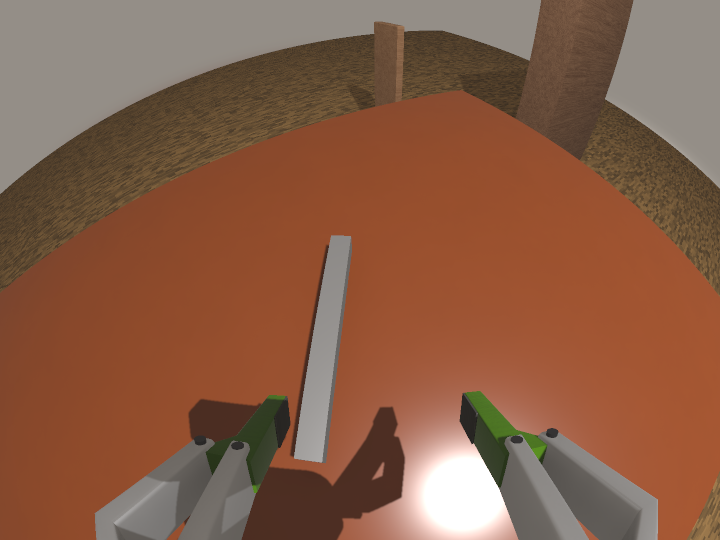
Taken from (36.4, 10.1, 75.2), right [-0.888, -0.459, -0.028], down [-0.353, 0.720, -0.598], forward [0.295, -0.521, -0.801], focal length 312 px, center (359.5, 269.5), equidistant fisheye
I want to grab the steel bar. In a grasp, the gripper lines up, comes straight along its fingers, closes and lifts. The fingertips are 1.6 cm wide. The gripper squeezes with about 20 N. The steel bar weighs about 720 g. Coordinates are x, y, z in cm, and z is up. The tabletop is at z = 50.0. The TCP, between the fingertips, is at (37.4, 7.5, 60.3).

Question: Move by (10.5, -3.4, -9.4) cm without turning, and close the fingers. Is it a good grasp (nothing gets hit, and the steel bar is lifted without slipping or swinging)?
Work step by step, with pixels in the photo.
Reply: Open fingertips: (238, 339) and (329, 342)
Their height above the table: 0.8 cm
Way in: a finger hits the steel bar at (334, 360).
Answer: No

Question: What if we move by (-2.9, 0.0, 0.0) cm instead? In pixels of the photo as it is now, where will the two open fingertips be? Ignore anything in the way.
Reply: (342, 440) and (513, 426)

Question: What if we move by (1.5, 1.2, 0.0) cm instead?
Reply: (251, 415) and (423, 418)
